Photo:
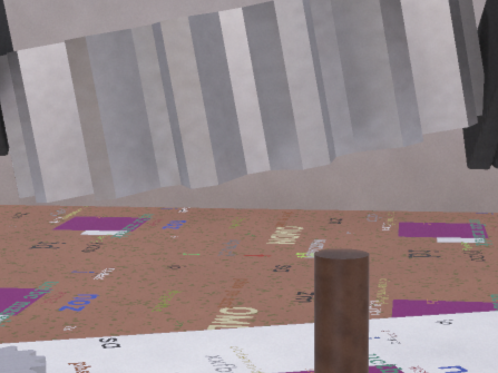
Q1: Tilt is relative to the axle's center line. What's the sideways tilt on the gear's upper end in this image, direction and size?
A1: Left, 10°
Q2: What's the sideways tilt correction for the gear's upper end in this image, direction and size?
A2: Right, 10°
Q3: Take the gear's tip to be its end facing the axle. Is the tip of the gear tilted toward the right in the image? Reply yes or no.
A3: yes
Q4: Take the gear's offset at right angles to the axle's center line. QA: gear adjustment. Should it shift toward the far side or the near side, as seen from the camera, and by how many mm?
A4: Far side, 18.5 mm
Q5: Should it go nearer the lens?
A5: No
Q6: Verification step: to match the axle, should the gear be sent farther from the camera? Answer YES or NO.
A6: YES
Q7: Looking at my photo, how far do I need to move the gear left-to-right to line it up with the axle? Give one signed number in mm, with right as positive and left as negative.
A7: +8.7 mm
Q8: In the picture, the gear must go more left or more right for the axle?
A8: More right
